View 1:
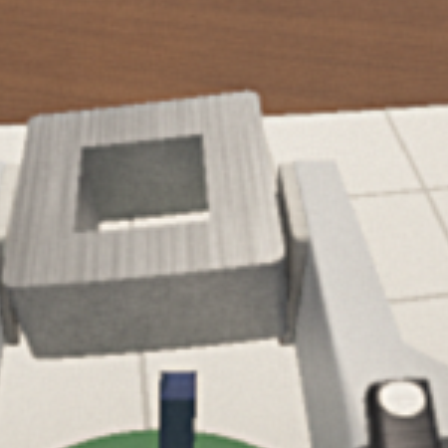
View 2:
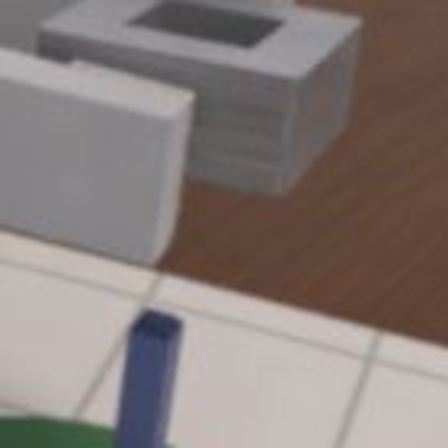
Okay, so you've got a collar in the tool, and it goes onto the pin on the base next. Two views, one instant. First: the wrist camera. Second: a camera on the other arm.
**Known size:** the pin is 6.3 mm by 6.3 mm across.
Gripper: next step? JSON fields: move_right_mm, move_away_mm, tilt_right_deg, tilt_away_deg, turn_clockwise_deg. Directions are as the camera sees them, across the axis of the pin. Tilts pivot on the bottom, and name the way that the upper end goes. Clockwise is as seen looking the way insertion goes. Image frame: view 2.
{"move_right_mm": -1.1, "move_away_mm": -3.5, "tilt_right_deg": 1, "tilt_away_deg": -9, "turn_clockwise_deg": 1}

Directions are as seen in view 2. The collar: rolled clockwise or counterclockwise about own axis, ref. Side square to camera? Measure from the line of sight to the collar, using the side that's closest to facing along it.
clockwise
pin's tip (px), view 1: [178, 379]
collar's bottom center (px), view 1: [157, 259]
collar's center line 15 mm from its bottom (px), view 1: [141, 184]
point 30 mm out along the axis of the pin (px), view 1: [182, 249]
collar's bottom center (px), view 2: [193, 134]
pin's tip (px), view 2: [158, 316]
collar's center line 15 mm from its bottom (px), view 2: [206, 27]
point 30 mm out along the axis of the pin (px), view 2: [185, 130]
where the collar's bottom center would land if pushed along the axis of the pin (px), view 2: [167, 304]
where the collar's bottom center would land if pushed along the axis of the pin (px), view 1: [156, 378]
